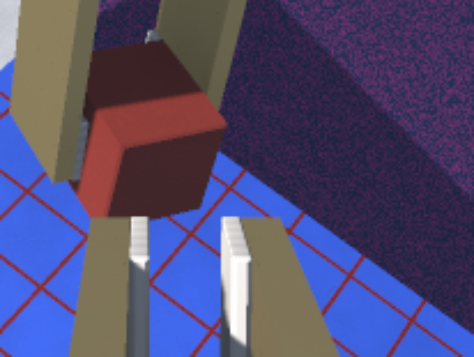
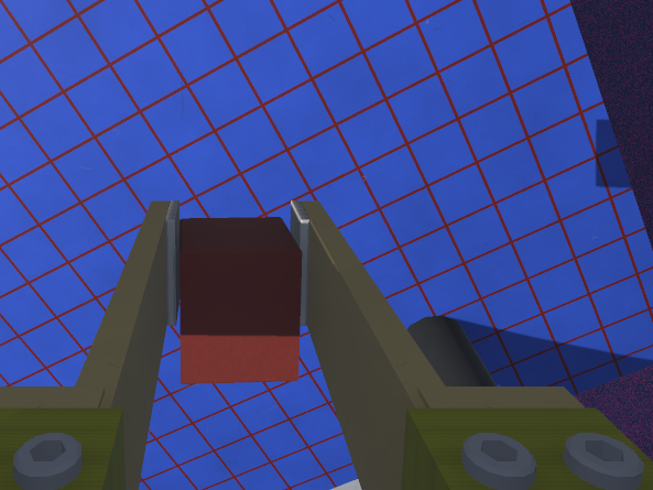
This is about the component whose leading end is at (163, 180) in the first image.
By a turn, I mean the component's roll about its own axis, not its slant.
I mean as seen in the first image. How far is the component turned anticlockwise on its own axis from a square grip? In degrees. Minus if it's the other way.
-3

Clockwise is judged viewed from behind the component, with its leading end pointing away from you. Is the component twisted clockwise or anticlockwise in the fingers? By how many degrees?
Anticlockwise, 3°

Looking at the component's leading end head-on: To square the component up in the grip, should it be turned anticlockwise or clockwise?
Anticlockwise

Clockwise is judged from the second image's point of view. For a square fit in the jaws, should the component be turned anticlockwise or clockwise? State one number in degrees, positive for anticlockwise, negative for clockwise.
-3
